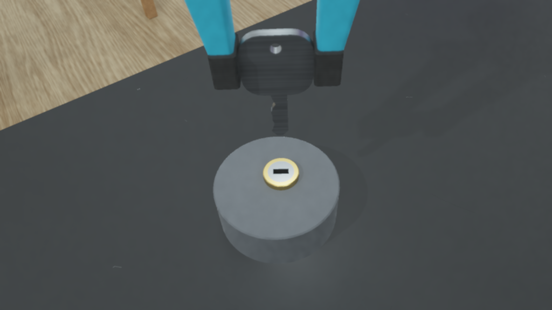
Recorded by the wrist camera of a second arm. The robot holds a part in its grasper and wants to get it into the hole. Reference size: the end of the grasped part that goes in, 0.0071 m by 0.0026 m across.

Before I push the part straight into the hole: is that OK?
No. Move the part 0.07 cm left and 0.33 cm farther from the camera. Then guide it straight in.
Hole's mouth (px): (280, 171)
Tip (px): (280, 133)
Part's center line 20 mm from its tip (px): (278, 98)
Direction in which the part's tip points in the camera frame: [0.04, 0.64, 0.76]
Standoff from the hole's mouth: 3.11 cm
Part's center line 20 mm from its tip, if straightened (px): (278, 98)
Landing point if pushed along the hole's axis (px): (282, 176)
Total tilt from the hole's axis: 0°
